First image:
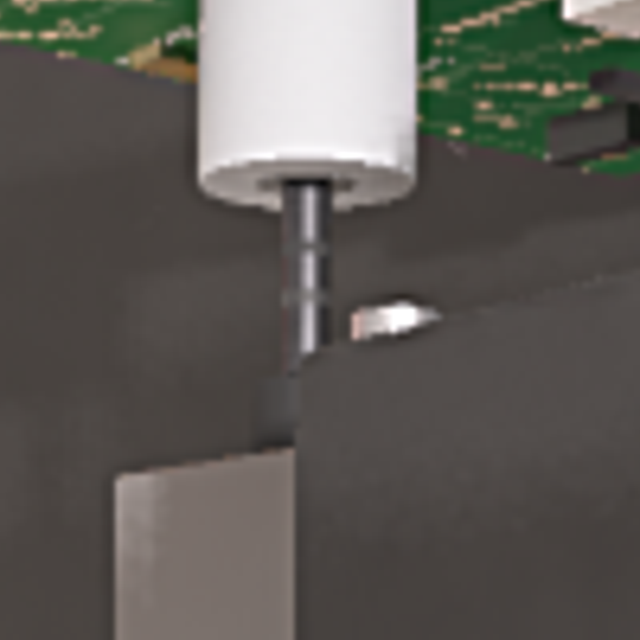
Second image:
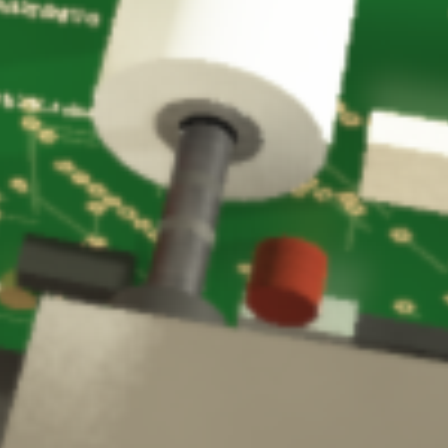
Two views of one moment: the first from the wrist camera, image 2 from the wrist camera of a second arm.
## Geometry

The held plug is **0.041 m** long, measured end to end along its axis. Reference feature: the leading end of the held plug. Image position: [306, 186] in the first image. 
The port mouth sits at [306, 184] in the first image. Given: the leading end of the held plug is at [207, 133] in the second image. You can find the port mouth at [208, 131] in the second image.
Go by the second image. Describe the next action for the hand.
It's lined up and straight, so push it straight in.
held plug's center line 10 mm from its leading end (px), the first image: [305, 326]
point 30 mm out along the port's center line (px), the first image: [302, 605]
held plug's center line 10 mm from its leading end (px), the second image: [179, 262]
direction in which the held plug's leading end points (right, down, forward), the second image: [0.23, -0.75, 0.62]
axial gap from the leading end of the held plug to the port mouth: 0 mm
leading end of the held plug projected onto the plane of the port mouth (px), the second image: [208, 131]
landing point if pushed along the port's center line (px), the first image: [306, 184]
